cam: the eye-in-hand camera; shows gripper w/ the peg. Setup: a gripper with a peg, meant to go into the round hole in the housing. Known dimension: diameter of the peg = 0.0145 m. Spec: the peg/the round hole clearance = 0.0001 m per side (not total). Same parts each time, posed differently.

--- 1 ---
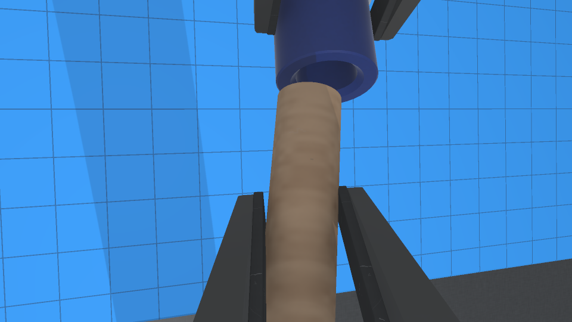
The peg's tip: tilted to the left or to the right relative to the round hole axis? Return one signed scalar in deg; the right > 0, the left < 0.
6
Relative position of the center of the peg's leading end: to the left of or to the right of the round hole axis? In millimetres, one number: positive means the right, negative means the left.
-4
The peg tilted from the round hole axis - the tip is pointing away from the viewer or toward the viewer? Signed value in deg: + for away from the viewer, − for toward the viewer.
2
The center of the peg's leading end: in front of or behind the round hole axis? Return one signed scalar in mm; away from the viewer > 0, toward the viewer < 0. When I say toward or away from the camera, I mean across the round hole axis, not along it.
-3

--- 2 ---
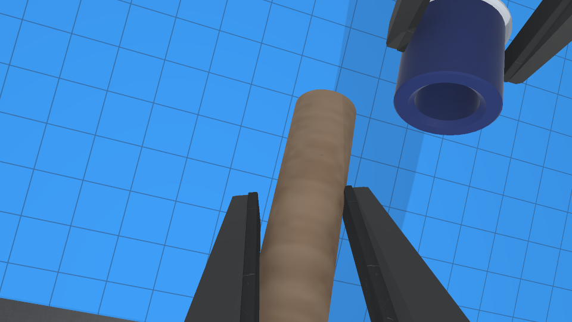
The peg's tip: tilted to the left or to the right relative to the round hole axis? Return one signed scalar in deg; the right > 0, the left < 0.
-4
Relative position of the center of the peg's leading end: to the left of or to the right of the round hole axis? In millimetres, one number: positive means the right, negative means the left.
-27
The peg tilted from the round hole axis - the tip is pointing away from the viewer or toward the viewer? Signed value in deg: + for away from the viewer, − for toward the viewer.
6
